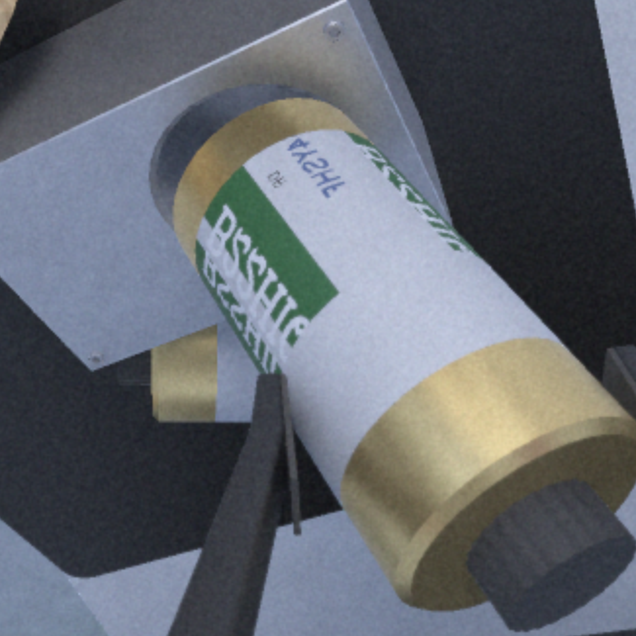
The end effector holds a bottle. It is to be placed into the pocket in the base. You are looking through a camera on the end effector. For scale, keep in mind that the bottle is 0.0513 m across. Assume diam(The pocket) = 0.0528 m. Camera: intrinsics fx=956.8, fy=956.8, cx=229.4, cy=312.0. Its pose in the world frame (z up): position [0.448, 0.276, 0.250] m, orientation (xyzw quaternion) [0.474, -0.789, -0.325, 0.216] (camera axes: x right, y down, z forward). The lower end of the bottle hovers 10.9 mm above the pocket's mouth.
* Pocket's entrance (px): (259, 179)
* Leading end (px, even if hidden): (267, 187)
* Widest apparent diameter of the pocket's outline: 204 px
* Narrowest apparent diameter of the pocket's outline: 162 px
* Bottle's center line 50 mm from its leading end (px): (368, 319)
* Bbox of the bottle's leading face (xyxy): [178, 101, 351, 263]
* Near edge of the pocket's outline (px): (250, 91)
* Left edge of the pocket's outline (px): (158, 188)
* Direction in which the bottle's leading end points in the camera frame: [-0.40, -0.65, 0.65]
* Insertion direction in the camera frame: [-0.03, -0.72, 0.70]
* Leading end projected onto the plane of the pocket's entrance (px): (264, 160)
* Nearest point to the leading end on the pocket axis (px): (261, 206)

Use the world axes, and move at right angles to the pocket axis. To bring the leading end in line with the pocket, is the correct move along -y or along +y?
+y

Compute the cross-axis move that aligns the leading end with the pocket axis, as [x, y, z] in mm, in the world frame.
[-4.7, 3.8, 0.0]

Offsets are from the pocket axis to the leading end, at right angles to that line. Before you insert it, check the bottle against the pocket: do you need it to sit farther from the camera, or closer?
Farther

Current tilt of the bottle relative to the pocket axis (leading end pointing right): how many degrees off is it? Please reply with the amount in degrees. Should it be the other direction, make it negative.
-22.0

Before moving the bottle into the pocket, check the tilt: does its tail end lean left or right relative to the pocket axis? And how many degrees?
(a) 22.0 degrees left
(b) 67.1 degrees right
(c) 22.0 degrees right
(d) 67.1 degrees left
c

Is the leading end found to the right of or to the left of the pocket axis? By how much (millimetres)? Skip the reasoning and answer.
Right, 2 mm

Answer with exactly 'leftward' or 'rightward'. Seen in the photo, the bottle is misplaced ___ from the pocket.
rightward

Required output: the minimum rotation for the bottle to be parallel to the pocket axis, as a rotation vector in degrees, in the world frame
[-20, 9, 0]
